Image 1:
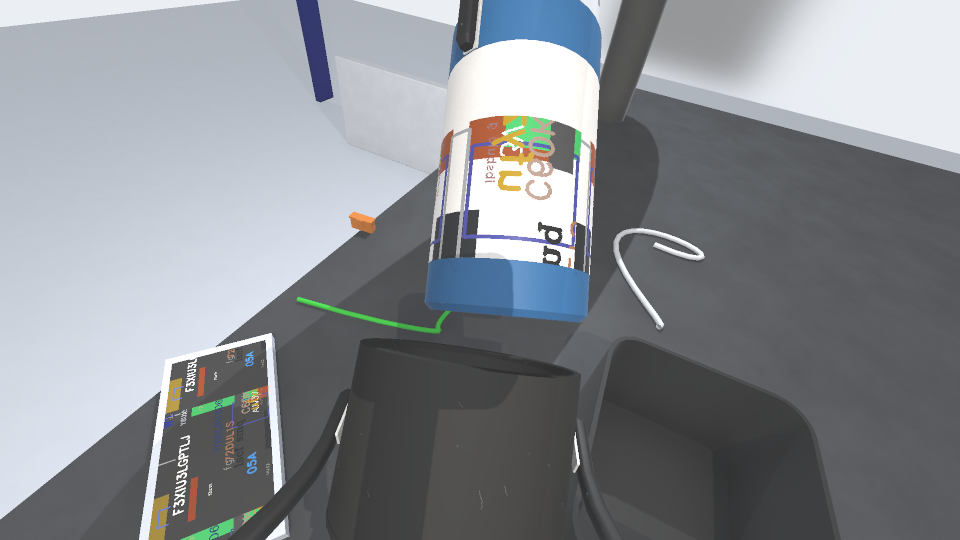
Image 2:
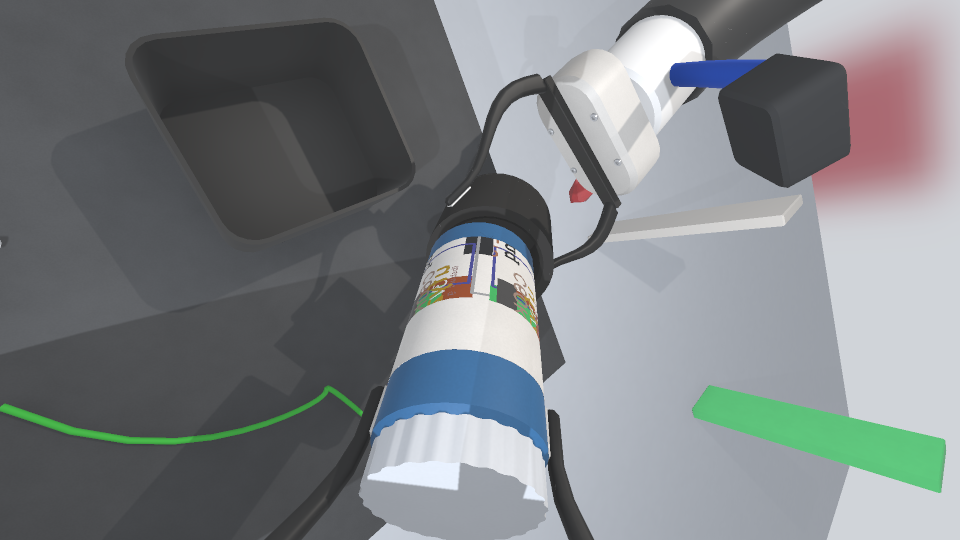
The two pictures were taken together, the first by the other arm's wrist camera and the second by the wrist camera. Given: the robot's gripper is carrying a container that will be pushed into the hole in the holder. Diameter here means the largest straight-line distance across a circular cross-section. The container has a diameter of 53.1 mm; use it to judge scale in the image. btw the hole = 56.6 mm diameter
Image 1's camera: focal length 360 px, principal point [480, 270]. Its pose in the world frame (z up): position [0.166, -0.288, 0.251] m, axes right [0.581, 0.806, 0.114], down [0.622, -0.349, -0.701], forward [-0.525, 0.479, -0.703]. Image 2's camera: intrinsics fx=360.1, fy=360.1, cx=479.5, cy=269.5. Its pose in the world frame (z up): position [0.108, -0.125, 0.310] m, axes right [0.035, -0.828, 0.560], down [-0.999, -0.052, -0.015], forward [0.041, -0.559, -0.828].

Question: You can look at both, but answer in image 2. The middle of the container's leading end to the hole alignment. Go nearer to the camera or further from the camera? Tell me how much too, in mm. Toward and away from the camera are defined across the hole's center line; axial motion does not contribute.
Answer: Further, 8.5 mm
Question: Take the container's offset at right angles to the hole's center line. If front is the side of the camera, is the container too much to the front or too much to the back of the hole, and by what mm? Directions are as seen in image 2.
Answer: Too much to the front, 8.5 mm.
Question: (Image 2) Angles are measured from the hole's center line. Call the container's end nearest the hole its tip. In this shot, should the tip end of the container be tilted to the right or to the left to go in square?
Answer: It should be tilted to the right.
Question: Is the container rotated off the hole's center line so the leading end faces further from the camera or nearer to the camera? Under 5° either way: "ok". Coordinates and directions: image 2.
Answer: ok
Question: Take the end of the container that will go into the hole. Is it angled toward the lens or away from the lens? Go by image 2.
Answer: Toward the lens
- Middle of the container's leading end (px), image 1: [504, 315]
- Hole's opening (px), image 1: [470, 355]
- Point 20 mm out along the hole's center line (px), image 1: [480, 296]
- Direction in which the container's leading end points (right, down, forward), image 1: [-0.09, 0.99, -0.12]
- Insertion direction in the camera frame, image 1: [-0.15, 0.98, -0.15]
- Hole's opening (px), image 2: [488, 265]
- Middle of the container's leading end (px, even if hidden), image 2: [480, 266]
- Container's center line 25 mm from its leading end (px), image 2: [477, 297]
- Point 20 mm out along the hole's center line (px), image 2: [484, 286]
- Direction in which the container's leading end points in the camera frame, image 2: [0.07, -0.59, 0.80]
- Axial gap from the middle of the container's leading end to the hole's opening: 14.6 mm
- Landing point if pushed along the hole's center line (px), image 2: [484, 251]
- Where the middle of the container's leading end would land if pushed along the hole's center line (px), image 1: [497, 360]
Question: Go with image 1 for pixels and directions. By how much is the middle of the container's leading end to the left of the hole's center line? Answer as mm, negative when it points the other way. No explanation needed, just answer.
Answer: -9.0
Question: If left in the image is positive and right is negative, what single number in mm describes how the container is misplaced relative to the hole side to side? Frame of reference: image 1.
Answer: -9.0 mm
